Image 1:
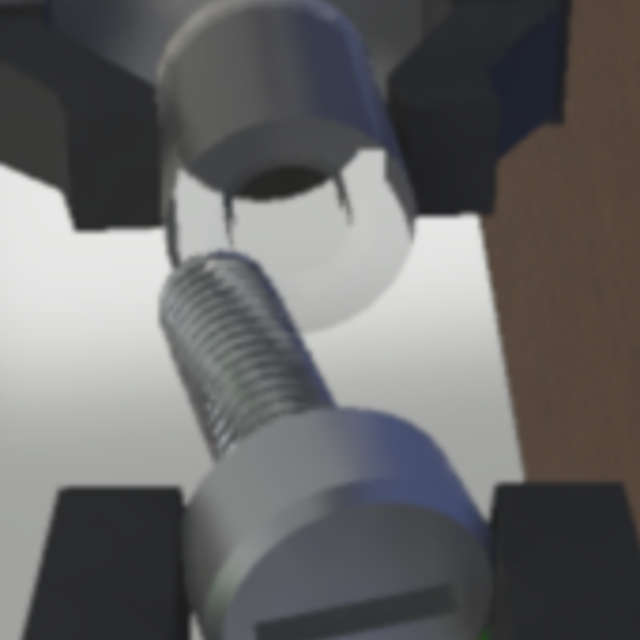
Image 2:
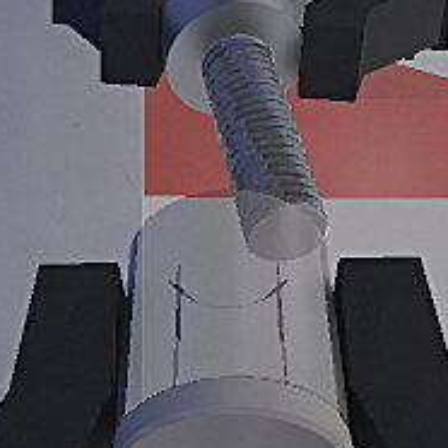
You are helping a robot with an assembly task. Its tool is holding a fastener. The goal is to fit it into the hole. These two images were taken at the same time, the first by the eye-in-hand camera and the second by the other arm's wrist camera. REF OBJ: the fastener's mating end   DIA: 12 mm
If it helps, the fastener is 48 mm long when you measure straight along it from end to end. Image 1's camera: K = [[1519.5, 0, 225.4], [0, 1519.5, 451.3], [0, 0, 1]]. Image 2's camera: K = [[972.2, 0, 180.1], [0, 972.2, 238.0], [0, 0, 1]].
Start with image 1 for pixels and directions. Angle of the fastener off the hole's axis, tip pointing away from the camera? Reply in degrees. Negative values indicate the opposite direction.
3
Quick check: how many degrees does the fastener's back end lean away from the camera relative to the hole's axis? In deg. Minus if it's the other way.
-3
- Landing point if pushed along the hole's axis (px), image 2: x=291, y=276
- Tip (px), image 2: x=287, y=235
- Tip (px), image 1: x=214, y=301
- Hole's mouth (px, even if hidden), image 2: x=228, y=263
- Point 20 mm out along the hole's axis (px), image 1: x=311, y=347
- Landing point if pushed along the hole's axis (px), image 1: x=210, y=258
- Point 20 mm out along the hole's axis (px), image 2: x=225, y=163
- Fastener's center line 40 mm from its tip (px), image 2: x=233, y=53
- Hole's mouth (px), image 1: x=290, y=232
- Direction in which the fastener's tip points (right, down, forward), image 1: [-0.22, -0.55, 0.80]
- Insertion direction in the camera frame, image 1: [-0.06, -0.63, 0.77]
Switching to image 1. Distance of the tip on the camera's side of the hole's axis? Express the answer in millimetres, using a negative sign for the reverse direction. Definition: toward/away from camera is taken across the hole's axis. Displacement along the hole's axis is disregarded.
-2
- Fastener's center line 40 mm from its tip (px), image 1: x=328, y=547
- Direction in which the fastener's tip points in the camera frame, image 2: [0.15, 0.74, -0.65]
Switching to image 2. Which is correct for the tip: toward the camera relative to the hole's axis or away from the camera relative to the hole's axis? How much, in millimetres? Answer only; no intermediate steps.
Away, 3 mm
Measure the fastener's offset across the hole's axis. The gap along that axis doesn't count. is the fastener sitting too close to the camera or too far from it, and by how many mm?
too far from the camera, 3 mm
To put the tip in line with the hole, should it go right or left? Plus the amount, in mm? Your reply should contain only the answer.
Left, 8 mm
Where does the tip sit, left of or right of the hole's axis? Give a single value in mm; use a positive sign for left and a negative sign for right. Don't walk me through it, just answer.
-8
